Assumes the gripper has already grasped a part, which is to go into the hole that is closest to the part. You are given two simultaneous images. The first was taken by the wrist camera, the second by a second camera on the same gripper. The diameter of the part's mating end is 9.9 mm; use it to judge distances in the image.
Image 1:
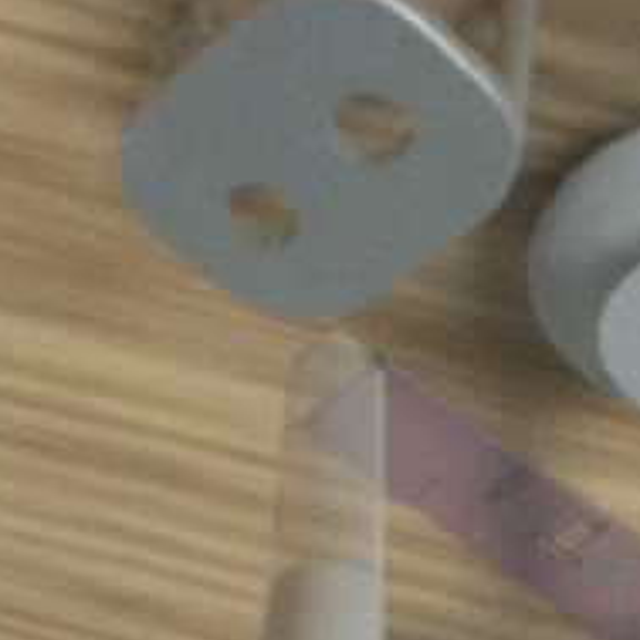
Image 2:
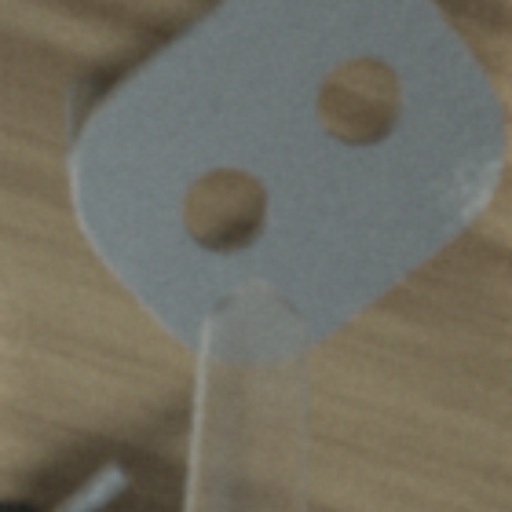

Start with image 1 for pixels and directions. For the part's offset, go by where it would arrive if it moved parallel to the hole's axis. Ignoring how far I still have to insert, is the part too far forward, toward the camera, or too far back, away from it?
It's too far back.
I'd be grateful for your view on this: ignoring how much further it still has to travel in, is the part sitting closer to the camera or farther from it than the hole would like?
farther
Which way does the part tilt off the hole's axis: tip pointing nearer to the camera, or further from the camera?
Further
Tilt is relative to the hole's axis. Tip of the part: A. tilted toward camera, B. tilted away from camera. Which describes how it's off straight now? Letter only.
B
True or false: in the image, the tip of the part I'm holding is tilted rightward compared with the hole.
False
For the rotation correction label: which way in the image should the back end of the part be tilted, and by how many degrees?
Left, 4.1°
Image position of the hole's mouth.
(369, 130)
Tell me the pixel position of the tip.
(336, 340)
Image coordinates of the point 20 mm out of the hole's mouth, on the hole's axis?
(349, 230)
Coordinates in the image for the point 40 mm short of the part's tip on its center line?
(326, 569)
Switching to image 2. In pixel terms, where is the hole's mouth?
(226, 210)
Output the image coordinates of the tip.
(256, 289)
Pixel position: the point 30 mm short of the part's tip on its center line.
(248, 464)
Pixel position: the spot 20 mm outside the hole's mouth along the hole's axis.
(243, 266)
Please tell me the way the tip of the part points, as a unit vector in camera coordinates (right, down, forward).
[0.02, -0.55, 0.84]
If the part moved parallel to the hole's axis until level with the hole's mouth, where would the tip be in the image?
(225, 186)
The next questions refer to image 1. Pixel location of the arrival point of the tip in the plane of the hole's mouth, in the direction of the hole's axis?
(373, 150)
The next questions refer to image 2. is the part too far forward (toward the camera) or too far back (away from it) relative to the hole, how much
too far forward, 3 mm
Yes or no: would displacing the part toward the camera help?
No
